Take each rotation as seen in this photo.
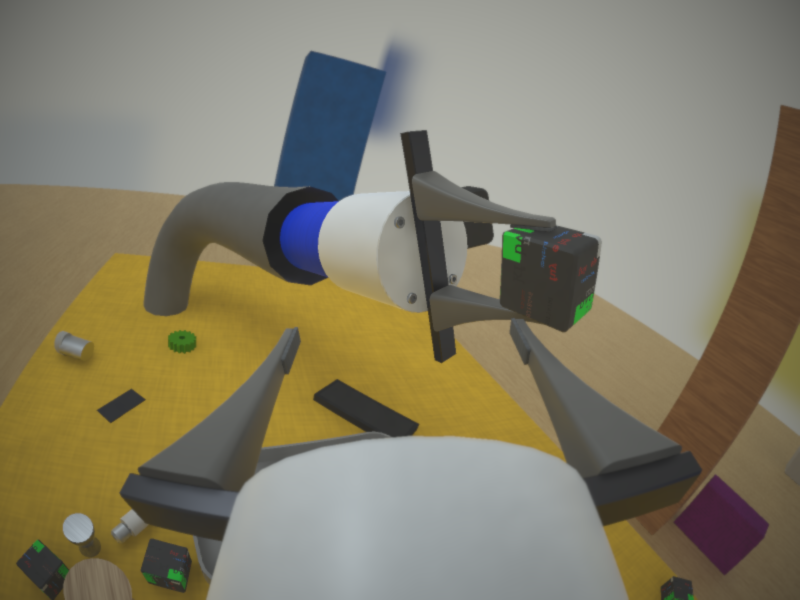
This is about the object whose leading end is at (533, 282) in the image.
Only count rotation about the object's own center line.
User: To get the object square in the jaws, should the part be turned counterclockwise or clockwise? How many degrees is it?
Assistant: Counterclockwise, 7 degrees
